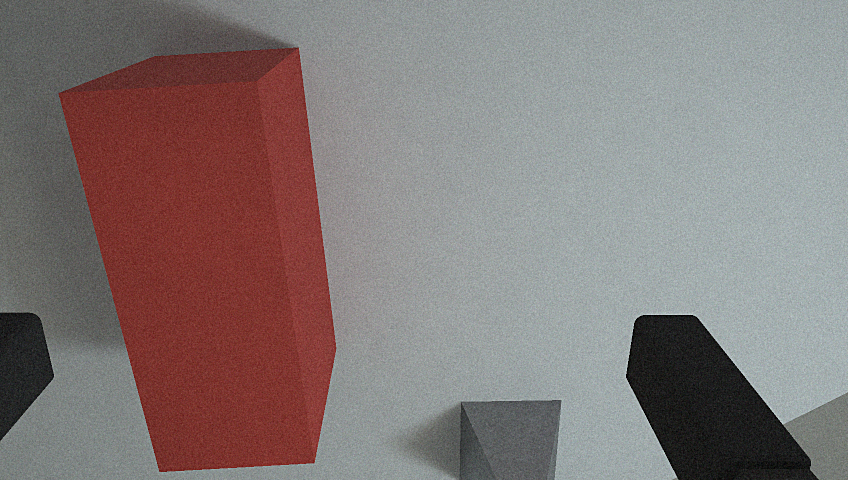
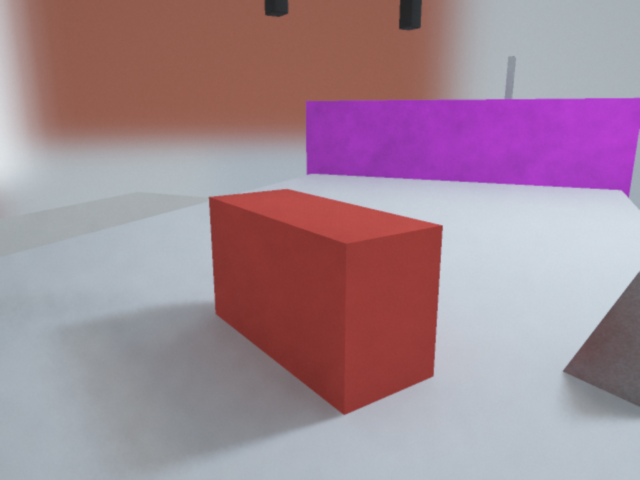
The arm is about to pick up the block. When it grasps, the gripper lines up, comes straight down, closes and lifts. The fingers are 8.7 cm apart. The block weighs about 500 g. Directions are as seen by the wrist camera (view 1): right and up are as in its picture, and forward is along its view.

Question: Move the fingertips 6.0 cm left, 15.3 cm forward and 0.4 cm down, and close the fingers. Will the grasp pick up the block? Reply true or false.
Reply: true
